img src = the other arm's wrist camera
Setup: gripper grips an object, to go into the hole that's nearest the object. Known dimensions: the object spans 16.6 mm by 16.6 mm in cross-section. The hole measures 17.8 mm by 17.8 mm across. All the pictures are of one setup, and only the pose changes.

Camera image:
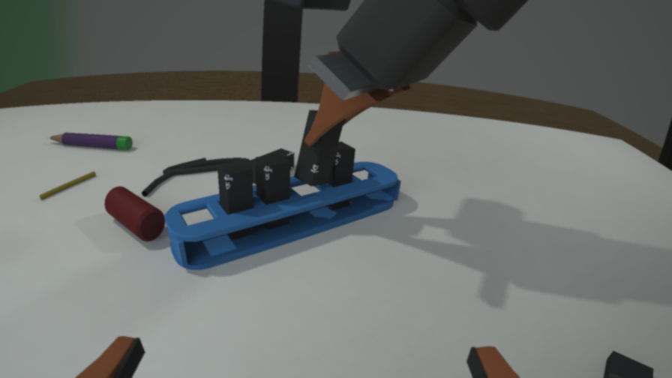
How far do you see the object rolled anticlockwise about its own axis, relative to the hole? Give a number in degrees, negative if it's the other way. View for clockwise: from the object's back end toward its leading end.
12

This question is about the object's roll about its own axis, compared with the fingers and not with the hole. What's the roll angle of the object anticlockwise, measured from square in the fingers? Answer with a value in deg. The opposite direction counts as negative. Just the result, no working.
-13

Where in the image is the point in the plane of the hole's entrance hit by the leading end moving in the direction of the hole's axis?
(310, 191)

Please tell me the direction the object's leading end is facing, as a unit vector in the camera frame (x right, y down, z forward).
[-0.24, 0.91, 0.33]

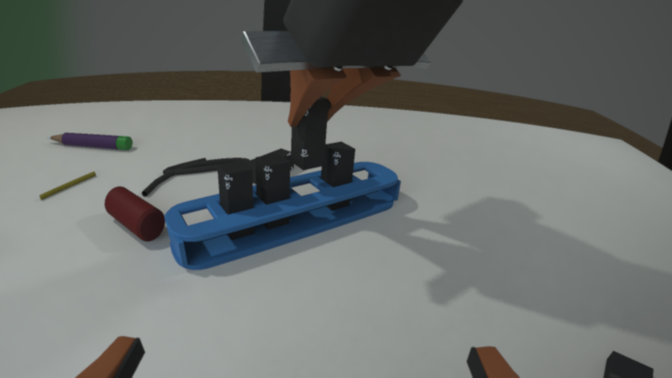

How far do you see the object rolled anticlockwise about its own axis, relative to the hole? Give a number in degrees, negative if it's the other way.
0

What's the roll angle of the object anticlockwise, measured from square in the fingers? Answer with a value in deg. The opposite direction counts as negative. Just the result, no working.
0

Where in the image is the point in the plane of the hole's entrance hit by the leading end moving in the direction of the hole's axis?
(306, 186)

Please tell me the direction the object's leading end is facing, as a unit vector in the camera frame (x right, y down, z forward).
[-0.08, 0.89, 0.45]
